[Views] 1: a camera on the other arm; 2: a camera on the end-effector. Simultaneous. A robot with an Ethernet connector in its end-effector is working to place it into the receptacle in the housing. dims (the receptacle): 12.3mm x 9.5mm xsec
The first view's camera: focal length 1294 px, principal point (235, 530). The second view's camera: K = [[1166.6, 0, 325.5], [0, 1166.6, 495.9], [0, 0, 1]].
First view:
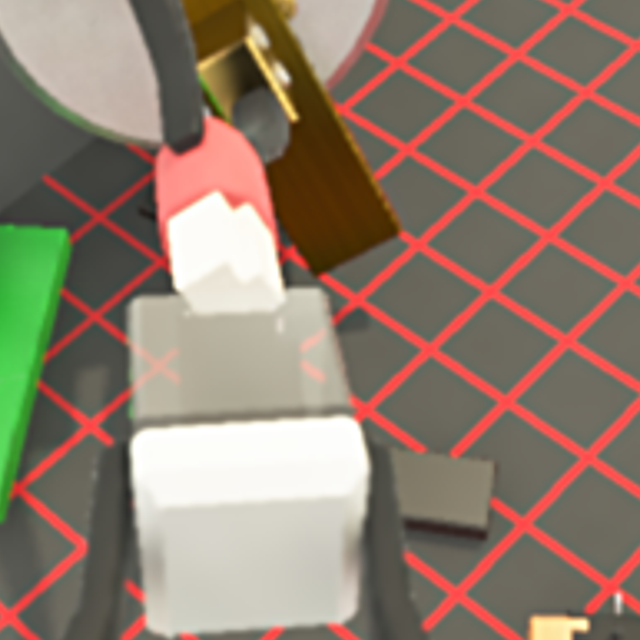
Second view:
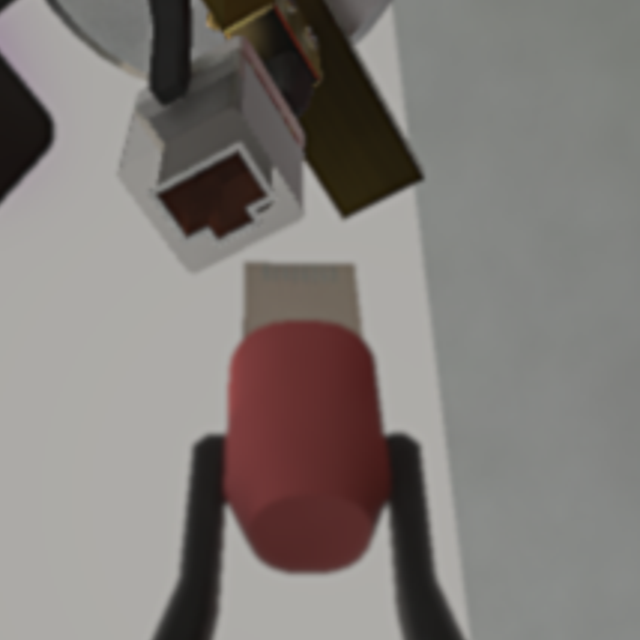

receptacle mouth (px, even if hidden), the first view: (228, 376)
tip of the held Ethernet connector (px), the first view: (230, 310)
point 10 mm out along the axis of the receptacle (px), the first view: (219, 312)
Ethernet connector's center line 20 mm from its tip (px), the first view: (216, 221)
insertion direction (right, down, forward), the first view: [0.09, 0.69, -0.72]
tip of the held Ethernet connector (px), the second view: (298, 288)
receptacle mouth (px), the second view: (211, 195)
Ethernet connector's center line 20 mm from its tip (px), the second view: (304, 403)
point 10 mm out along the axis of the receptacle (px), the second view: (207, 236)
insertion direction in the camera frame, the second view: [-0.02, -0.68, 0.73]
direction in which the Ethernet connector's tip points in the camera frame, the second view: [-0.04, -0.67, 0.74]
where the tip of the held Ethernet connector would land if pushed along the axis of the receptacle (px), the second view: (298, 169)
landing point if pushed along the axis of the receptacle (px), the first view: (253, 469)
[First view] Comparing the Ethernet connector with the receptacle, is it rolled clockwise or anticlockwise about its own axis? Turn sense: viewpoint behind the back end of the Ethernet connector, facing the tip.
clockwise
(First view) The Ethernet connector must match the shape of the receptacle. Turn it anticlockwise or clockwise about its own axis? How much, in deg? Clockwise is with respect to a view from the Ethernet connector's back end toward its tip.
31° anticlockwise
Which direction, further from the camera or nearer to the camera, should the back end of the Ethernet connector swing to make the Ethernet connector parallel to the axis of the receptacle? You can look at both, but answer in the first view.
nearer
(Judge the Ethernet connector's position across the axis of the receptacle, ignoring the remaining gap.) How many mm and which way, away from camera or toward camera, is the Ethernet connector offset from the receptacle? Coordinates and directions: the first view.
11 mm away from the camera.
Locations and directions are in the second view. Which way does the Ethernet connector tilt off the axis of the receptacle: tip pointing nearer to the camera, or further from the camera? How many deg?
1° further
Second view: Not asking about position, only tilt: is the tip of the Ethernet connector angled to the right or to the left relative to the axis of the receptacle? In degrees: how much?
1° left
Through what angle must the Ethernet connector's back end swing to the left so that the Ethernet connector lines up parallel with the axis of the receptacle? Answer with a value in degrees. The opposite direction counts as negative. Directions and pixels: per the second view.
+1
